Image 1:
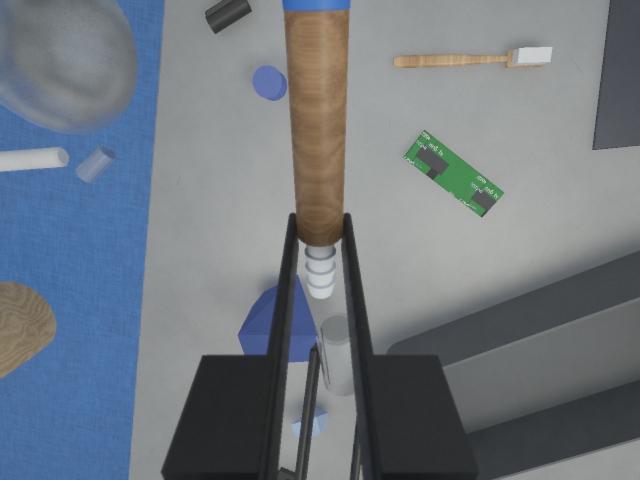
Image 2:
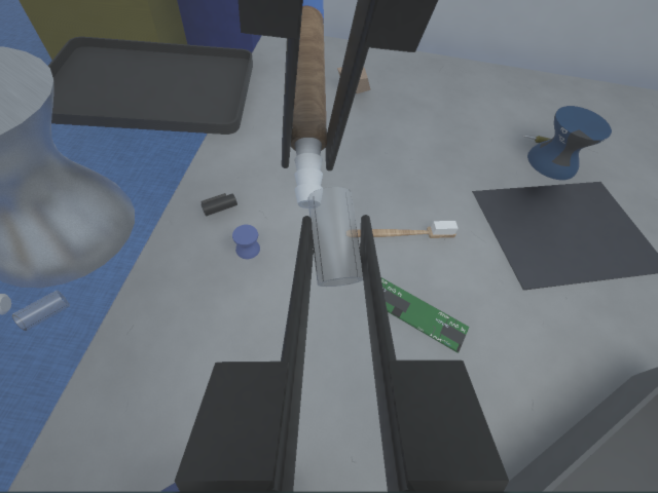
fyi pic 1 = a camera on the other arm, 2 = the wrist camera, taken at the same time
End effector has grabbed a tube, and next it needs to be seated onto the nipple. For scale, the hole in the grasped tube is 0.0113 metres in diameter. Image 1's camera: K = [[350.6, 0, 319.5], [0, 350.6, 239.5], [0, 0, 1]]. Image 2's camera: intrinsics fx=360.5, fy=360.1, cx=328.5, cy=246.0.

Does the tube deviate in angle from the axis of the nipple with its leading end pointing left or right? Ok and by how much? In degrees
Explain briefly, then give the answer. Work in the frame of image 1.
Leading end at (336, 327)
20 mm back along its center line: (340, 363)
If it were straight, that would be at (336, 363)
The difference has a component of 4.9 px right
At about 2.66 px/mm, that's 4.9 / 2.66 = 1.8 mm
Its rear end leans asin(1.8 / 20) = 5° that way, so its leading end points left
=> left, 5°
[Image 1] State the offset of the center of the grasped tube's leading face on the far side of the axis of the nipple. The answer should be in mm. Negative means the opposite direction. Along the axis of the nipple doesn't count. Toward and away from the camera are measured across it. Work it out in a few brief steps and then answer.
Image 1: leading end at (336, 327), nipple at (320, 290)
Image 2: leading end at (329, 195), nipple at (309, 204)
Let g be the gap along the axis, d the offset away from image 1's camera, and s the offset to the right in image 1
s ≈ 5.7 mm
In image 1 it looks 12.8 mm out along the axis: 0.72 g - 0.69 d + 0.02 s = 12.8
In image 2 it looks -2.8 mm out along the axis: 0.92 g + 0.38 d + 0.03 s = -2.8
Solving: g = 3.1 mm, d = -15.2 mm
=> -15.2
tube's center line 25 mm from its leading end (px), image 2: (338, 267)
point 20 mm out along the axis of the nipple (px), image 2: (309, 255)
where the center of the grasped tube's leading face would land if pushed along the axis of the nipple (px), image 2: (329, 187)
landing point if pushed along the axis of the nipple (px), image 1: (337, 321)
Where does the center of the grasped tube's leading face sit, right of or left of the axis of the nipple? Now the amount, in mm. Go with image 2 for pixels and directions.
right, 7.4 mm
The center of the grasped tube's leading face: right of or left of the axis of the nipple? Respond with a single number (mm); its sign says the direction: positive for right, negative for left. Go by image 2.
7.4
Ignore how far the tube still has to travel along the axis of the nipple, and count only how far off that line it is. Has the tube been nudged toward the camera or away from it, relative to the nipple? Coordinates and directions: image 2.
Toward it
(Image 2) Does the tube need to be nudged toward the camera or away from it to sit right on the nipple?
Away from it
